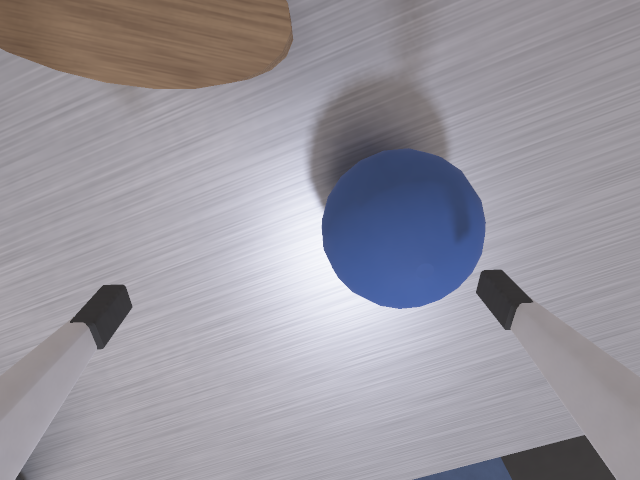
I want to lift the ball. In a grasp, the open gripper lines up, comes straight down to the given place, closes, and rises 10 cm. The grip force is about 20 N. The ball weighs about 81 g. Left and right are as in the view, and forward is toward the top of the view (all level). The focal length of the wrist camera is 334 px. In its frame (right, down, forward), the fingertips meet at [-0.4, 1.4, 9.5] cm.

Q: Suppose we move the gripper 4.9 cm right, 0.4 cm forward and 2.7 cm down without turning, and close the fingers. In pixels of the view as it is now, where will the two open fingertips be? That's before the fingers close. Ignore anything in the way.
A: [305, 235] and [576, 225]

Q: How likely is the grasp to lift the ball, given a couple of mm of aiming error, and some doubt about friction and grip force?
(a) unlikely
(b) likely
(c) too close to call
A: c

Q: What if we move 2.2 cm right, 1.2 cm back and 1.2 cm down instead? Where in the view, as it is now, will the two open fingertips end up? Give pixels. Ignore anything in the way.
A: [223, 301] and [516, 289]

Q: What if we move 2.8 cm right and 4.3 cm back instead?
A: [246, 394] and [529, 379]

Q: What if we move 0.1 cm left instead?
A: [125, 295] and [473, 281]

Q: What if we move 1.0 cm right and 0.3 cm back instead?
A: [168, 302] and [508, 288]

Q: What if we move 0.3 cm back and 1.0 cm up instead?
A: [114, 327] and [493, 310]

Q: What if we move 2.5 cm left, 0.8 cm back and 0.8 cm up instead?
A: [25, 341] and [395, 324]

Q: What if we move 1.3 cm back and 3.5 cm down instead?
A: [179, 268] and [429, 258]
